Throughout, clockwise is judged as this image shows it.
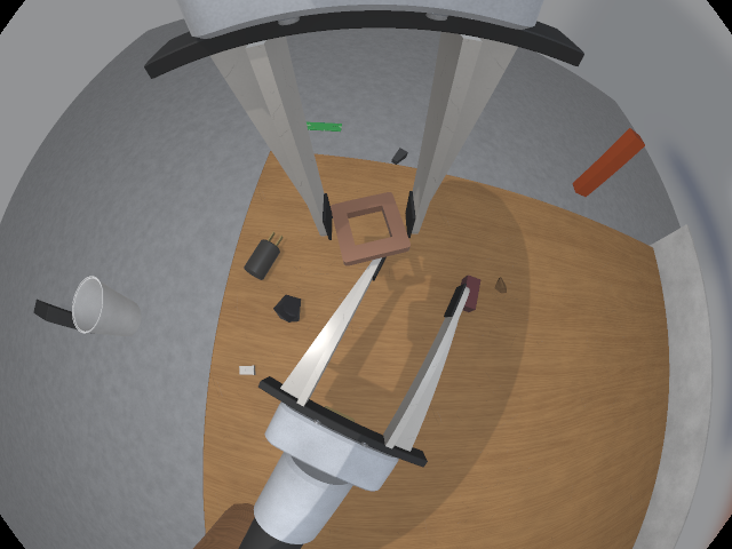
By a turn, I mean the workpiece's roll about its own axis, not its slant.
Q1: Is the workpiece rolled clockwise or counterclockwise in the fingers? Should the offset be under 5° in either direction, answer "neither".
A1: counterclockwise
